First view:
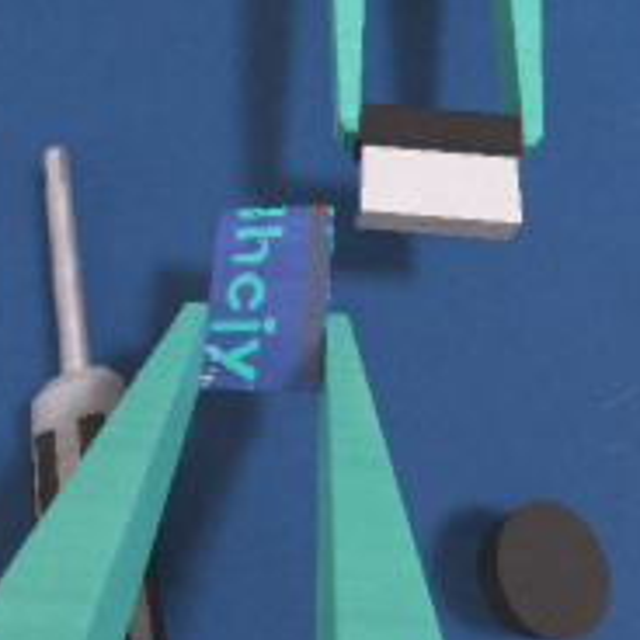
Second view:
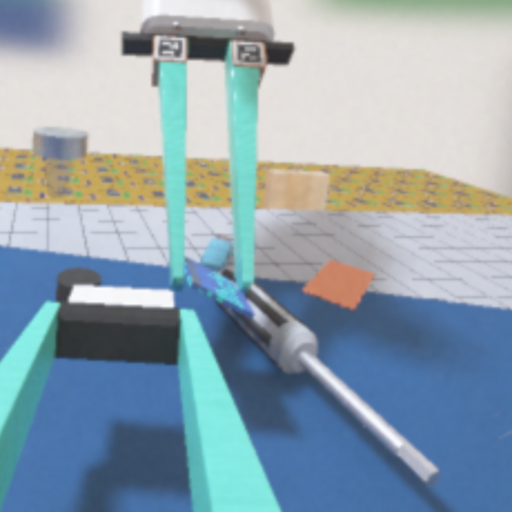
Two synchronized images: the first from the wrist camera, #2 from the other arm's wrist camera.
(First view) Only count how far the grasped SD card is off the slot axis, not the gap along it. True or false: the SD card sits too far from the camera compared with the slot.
False
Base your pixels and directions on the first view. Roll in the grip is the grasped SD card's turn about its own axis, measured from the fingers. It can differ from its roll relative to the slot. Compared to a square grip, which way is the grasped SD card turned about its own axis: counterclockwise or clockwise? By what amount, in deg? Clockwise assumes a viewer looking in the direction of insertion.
Counterclockwise, 24 deg
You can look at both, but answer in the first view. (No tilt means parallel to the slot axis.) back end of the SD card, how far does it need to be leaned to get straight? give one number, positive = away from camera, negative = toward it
-4°
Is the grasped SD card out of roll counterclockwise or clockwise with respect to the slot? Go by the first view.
Counterclockwise
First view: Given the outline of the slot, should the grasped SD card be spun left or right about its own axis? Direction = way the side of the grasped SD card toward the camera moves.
Right
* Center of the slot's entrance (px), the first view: (437, 225)
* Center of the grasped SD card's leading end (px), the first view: (276, 209)
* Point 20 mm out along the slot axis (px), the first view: (439, 329)
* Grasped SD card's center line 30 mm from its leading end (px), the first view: (260, 377)
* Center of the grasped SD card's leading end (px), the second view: (222, 300)
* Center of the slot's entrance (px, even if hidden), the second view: (122, 303)
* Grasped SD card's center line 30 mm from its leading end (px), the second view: (209, 273)
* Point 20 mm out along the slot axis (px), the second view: (125, 280)
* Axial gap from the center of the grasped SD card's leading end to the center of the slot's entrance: 0.5 mm
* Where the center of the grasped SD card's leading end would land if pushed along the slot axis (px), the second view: (222, 300)
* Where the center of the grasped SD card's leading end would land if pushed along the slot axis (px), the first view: (276, 207)
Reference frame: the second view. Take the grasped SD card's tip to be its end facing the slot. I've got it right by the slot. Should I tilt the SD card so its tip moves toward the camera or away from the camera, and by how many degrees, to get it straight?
Tip away from the camera, 4°
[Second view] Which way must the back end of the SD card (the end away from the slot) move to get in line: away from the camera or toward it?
Toward it
